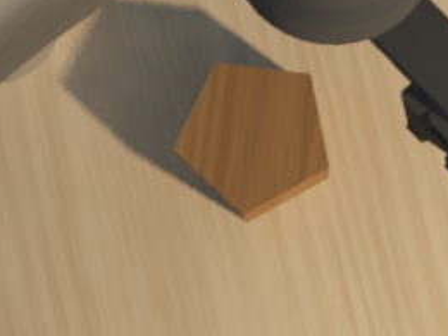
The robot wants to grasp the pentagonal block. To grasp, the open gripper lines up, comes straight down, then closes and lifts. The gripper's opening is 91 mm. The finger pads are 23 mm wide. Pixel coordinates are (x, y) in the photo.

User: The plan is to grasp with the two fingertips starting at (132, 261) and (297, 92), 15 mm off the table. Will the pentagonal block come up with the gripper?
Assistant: No
